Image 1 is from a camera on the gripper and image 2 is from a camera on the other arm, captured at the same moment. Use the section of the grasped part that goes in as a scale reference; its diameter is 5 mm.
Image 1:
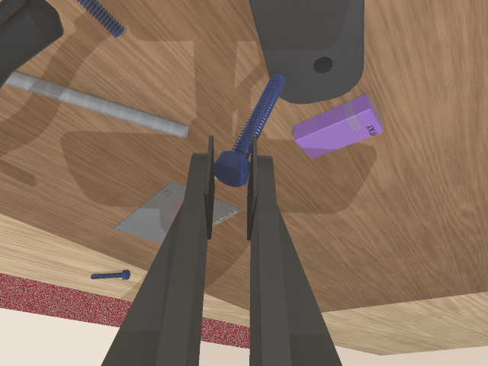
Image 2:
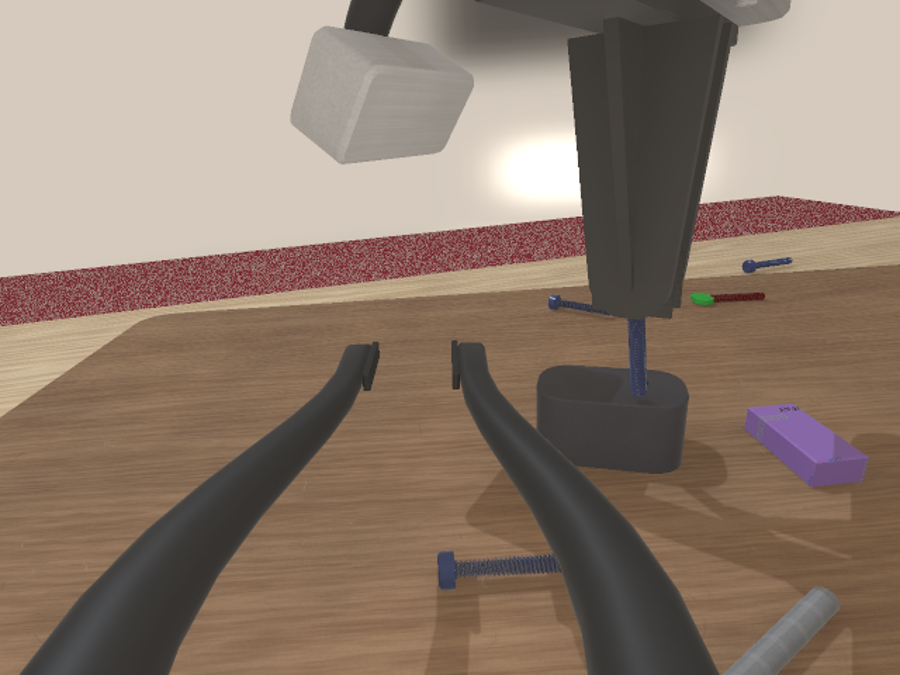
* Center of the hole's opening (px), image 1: (322, 65)
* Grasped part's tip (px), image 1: (278, 80)
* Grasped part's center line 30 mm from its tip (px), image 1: (241, 150)
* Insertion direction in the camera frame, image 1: [0.01, -0.83, 0.55]
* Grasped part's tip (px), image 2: (639, 391)
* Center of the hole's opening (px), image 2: (639, 382)
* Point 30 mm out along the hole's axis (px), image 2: (646, 301)
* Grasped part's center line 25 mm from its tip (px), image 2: (636, 333)
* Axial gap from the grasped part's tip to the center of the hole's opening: 4 mm
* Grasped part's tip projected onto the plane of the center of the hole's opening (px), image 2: (638, 401)
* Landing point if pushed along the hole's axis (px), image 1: (277, 72)

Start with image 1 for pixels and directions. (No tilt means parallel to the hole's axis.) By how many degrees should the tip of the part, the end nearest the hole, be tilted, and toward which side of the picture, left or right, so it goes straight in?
20° to the left

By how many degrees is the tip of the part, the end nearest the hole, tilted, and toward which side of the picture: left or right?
20° to the right

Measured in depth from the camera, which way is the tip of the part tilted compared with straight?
Away from the camera
